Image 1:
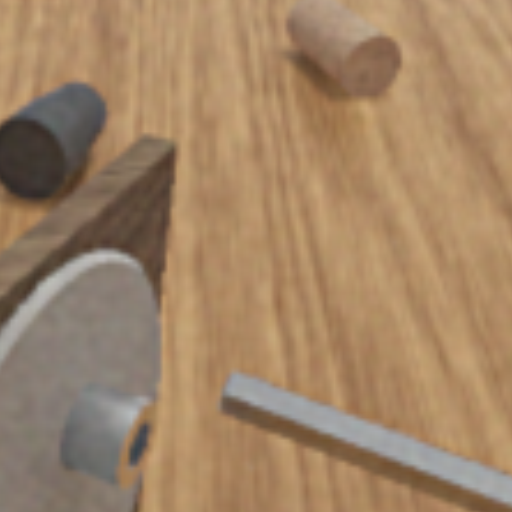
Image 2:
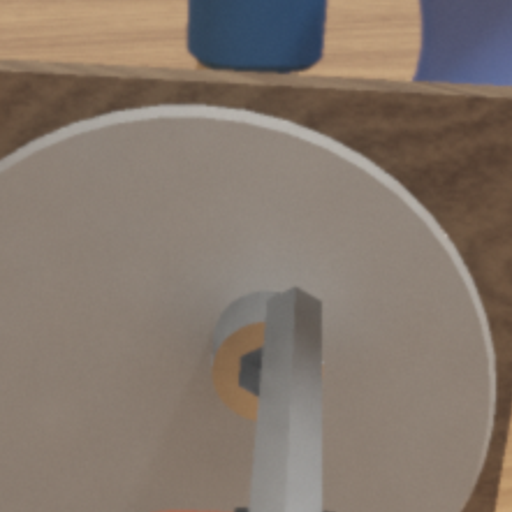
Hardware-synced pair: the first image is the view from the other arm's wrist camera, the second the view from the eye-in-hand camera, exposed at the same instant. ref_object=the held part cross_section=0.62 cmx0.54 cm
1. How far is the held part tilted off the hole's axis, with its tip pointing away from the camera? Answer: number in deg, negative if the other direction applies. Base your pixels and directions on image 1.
+1
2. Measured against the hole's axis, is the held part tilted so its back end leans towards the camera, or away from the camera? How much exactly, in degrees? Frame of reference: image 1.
towards, 1°
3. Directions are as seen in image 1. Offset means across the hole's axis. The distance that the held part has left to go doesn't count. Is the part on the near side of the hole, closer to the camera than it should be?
Yes
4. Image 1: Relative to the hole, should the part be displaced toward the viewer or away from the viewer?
Away from the viewer
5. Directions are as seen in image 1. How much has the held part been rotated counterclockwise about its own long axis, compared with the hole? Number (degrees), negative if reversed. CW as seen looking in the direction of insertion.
+2
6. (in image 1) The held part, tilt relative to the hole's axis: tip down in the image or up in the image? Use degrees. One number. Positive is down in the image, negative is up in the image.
-3
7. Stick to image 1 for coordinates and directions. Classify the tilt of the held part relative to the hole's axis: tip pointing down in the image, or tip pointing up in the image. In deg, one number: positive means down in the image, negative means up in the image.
-3
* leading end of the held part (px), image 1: (228, 390)
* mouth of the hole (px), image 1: (138, 445)
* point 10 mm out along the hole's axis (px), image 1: (208, 469)
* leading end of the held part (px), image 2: (294, 313)
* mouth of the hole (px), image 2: (267, 372)
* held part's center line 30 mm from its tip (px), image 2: (287, 471)
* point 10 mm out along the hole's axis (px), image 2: (269, 415)
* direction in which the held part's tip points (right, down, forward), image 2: [0.07, -0.49, 0.87]
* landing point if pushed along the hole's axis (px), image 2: (290, 273)
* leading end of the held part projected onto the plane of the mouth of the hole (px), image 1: (152, 365)
